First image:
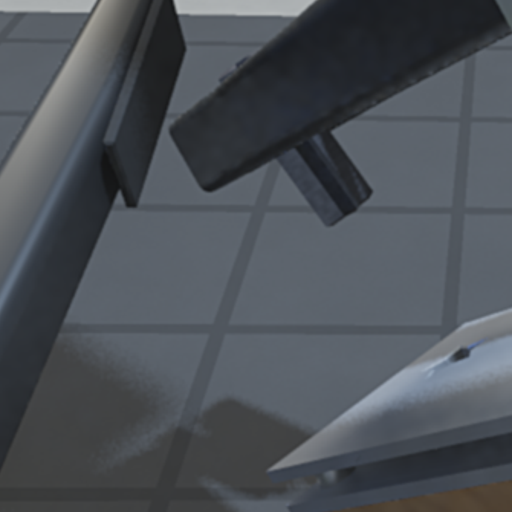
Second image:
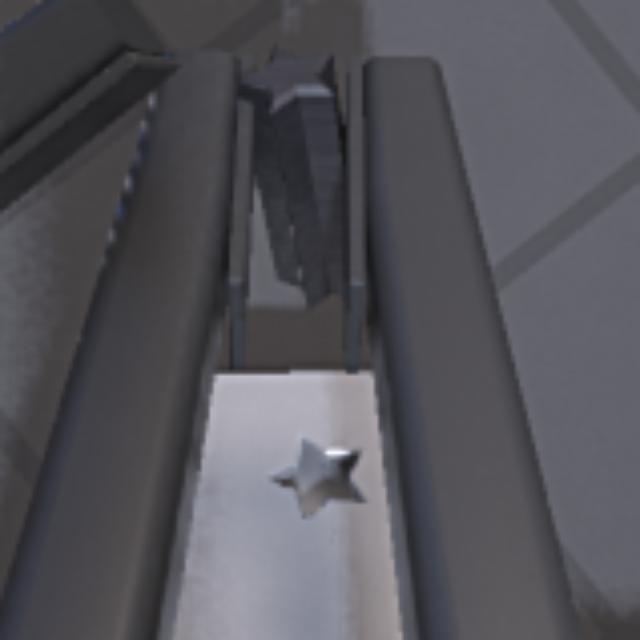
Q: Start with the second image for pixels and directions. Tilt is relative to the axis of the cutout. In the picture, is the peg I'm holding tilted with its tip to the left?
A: No
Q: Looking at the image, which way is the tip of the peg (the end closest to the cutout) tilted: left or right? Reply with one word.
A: right
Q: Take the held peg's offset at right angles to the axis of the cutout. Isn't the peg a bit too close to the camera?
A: No
